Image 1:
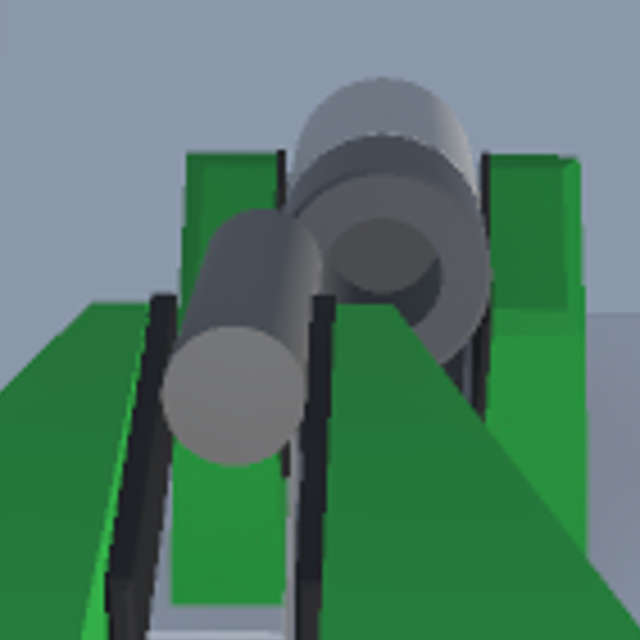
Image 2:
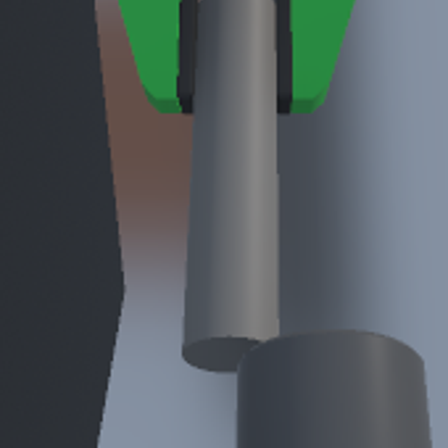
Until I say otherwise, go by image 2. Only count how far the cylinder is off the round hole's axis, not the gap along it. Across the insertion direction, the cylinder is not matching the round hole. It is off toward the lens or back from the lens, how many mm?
Back from the lens, 0.8 mm.
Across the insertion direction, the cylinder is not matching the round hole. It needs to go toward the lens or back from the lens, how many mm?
Toward the lens, 0.8 mm.
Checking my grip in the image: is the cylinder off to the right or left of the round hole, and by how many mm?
Left, 7.8 mm
